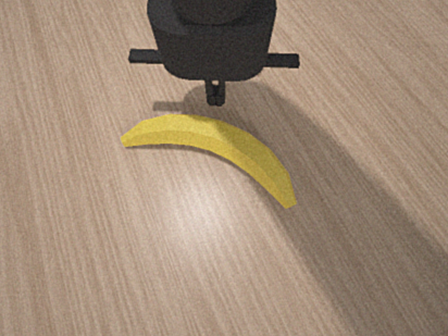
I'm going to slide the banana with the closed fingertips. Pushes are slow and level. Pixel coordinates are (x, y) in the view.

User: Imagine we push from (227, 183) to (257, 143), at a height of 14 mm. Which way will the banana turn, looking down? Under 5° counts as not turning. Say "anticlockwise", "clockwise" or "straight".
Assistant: anticlockwise

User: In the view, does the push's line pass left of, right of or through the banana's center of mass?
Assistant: Right of it

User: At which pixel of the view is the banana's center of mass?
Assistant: (213, 143)

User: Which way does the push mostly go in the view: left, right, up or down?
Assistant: up
